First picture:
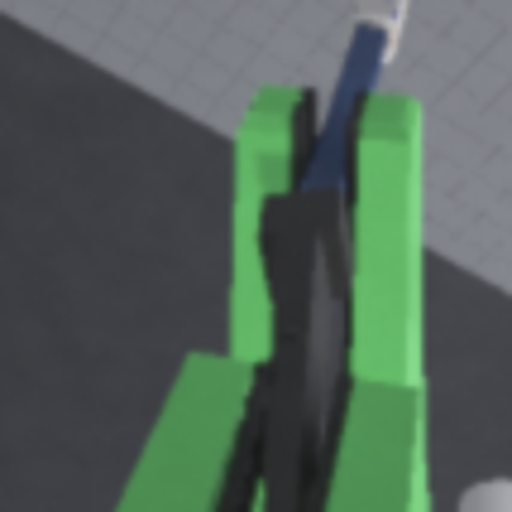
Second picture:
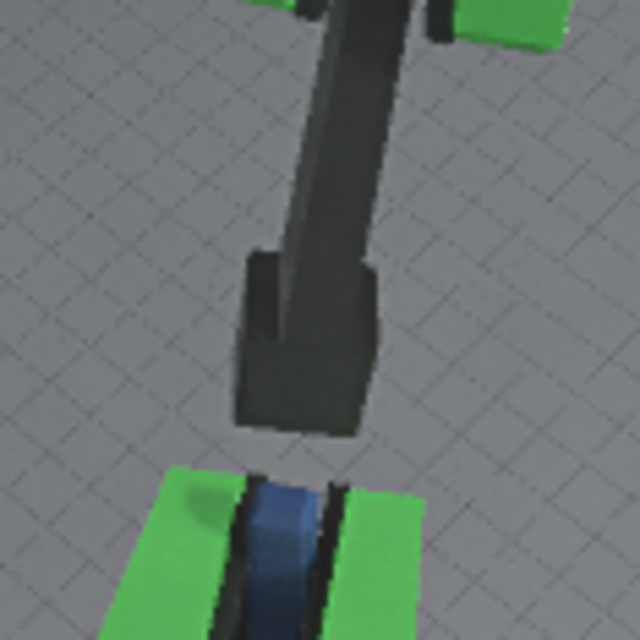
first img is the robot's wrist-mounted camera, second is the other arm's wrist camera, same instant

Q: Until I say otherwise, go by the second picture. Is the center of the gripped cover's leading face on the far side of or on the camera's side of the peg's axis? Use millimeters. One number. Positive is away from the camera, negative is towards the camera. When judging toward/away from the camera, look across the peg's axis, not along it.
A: 3
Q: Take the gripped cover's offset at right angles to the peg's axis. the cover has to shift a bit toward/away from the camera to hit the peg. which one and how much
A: toward, 3 mm
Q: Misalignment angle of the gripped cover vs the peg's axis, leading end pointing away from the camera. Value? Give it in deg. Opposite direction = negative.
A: 1
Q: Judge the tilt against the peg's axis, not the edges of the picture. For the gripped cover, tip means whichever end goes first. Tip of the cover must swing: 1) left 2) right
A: 2
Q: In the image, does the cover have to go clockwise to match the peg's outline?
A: Yes.
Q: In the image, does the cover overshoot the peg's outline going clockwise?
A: No.
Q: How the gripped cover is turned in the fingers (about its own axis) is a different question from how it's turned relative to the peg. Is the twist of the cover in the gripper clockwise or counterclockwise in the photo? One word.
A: counterclockwise
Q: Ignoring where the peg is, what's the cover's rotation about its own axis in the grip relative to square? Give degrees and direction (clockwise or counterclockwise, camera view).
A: 13° counterclockwise
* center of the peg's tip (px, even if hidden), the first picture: [317, 214]
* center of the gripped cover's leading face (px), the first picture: [307, 225]
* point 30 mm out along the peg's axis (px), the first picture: [276, 347]
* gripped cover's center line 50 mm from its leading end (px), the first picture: [288, 492]
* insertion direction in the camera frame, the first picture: [0.11, -0.62, 0.78]
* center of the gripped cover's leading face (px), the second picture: [294, 392]
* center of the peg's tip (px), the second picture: [284, 498]
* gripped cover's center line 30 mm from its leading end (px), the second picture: [361, 51]
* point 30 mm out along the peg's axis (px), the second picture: [294, 181]
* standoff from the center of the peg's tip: 9 mm
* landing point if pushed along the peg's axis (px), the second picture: [291, 472]
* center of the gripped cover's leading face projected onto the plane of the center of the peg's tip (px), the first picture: [318, 191]
